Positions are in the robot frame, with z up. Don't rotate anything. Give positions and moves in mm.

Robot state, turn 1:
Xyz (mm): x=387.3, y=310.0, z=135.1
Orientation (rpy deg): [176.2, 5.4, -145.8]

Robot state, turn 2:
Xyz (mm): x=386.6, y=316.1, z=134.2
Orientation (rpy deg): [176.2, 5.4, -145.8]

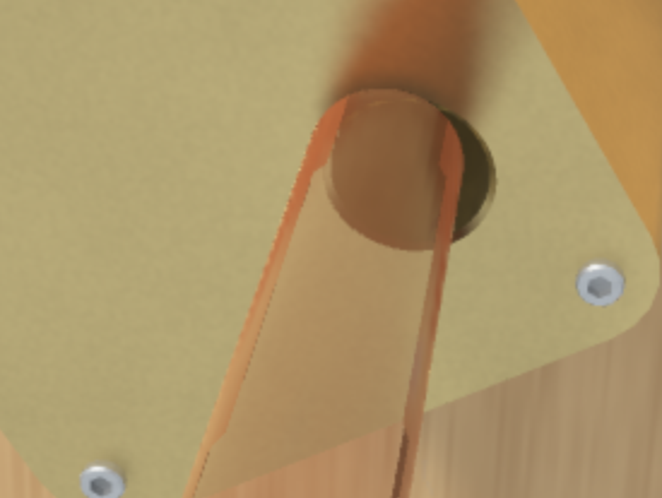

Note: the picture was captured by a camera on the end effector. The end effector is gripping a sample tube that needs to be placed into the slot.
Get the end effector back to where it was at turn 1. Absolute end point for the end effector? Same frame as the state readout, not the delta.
x=387.3, y=310.0, z=135.1

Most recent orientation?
[176.2, 5.4, -145.8]
